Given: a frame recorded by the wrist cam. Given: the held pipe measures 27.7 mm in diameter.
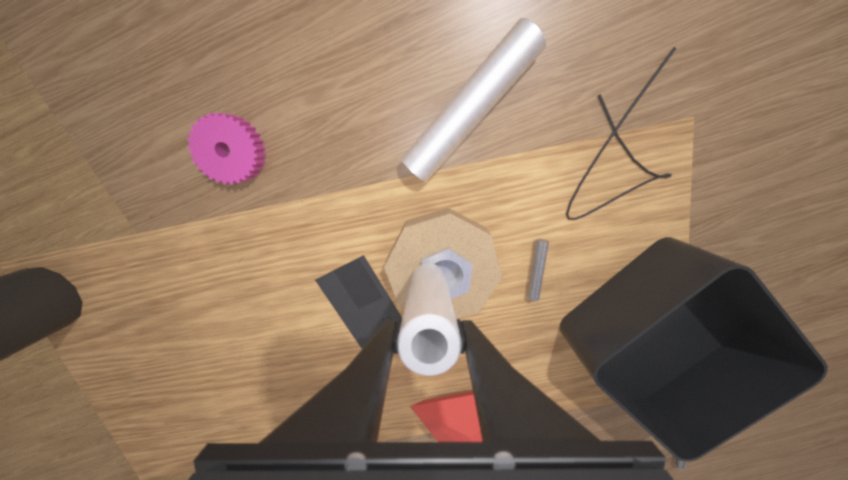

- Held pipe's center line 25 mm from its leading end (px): [428, 287]
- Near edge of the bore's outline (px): [444, 259]
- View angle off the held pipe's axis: 13°
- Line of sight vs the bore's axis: 23°
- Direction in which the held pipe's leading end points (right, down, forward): [-0.01, -0.13, 0.99]
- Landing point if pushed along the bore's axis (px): [428, 277]

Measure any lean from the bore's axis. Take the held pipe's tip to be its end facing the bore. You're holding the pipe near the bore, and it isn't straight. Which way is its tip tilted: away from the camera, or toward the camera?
away
